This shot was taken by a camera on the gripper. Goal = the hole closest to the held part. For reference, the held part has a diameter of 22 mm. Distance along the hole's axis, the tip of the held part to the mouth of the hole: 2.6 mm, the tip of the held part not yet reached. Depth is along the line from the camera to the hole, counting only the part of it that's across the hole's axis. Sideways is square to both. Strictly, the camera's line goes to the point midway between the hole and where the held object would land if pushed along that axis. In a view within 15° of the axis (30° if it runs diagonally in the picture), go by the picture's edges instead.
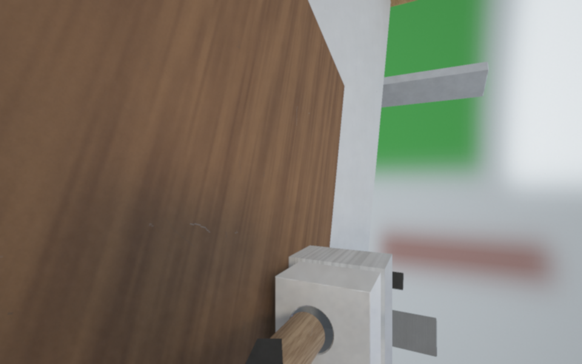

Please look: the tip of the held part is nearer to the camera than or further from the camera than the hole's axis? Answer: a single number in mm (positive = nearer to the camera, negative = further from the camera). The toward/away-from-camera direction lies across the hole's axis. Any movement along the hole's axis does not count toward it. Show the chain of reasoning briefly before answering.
Leading end at (306, 331), hole at (310, 330)
Gap along the axis ≈ 2.6 mm
Pushed straight in, it lands at (307, 329)
Its miss has a component of 1.6 px further from the camera
Scale that way ≈ 1.56 px/mm
Offset = 1.6 / 1.56 = 1.0 mm
So: -1.0
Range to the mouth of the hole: 17.9 cm
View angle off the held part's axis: 36 deg
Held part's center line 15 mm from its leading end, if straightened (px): (294, 346)
